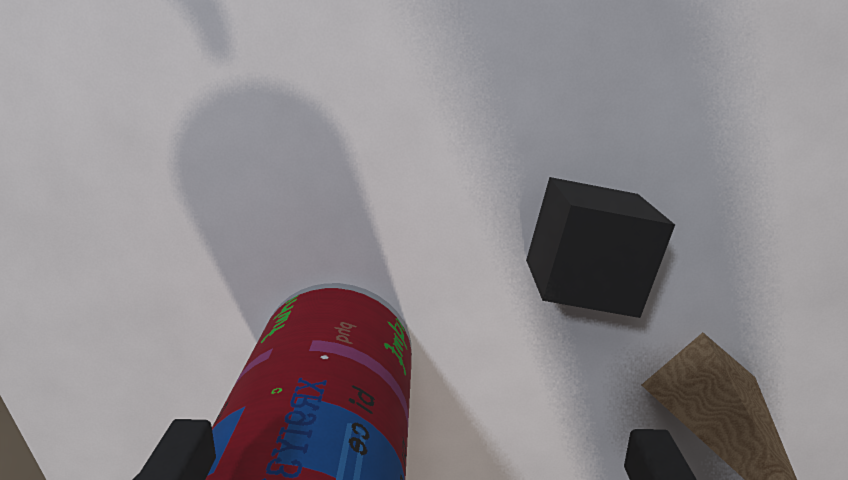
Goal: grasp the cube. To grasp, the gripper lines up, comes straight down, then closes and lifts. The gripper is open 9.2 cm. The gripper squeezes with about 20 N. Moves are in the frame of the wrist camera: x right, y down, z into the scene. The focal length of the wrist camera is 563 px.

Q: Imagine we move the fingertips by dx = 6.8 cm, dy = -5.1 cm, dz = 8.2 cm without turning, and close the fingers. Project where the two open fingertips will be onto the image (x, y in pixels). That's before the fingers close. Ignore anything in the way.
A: [480, 223] and [729, 228]

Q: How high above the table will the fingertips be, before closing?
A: 2.0 cm

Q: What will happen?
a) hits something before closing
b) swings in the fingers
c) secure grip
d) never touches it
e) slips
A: c

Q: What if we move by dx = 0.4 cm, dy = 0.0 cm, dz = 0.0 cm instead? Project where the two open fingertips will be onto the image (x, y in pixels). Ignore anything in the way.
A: [232, 439] and [644, 448]

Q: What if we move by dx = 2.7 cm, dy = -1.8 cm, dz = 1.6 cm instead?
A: [344, 347] and [711, 355]

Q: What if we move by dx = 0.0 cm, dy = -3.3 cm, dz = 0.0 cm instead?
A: [214, 291] and [626, 300]

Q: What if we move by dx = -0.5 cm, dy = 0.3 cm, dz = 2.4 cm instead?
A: [227, 419] and [573, 426]
